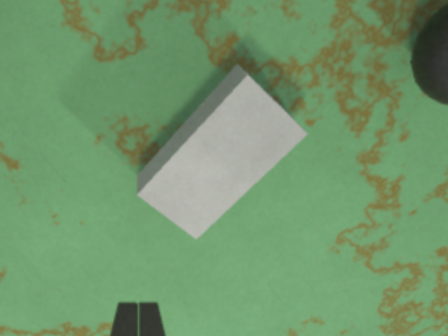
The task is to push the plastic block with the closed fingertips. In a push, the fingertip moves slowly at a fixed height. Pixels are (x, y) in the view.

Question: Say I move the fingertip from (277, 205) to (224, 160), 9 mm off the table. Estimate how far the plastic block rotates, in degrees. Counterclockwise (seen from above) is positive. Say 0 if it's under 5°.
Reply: 0
